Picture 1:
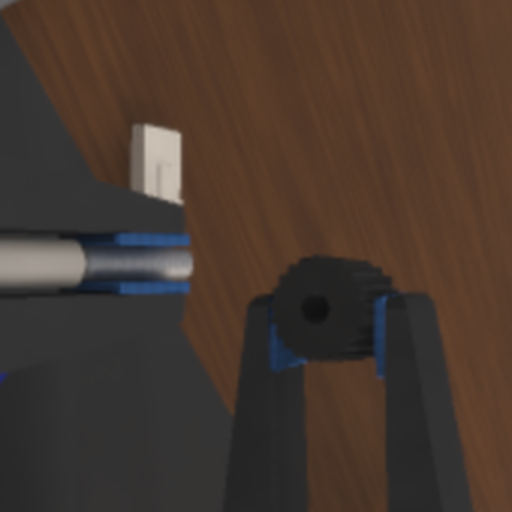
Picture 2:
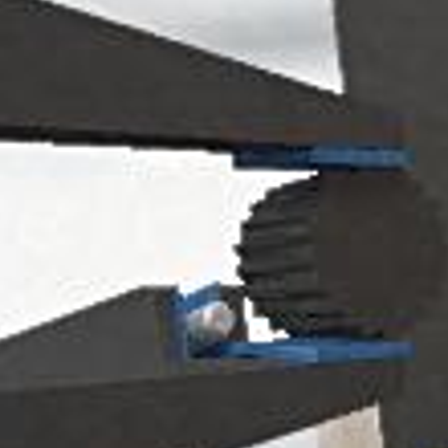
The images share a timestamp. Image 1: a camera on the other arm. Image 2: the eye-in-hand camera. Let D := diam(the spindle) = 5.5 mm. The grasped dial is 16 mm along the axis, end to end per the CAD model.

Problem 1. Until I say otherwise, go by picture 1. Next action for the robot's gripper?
Swing the grasped dial's back end 3 degrees up in the image and 10 degrees closer to the camera, pivoting on its leading end. Shift the grasped dial 8 mm up in the image. Then push it straight on.
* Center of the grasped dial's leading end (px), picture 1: [315, 308]
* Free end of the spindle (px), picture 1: [184, 263]
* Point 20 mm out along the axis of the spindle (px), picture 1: [267, 263]
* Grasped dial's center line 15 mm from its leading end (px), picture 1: [352, 309]
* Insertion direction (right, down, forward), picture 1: [-0.75, 0.00, -0.66]
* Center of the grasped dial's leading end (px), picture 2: [303, 260]
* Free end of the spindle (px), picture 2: [222, 318]
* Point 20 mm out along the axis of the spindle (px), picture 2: [298, 285]
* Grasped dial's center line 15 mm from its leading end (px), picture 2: [374, 250]
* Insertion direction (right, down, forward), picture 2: [-0.61, 0.27, 0.75]
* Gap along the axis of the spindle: 33 mm
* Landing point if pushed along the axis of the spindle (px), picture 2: [172, 320]
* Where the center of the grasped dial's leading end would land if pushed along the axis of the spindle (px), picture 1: [185, 314]
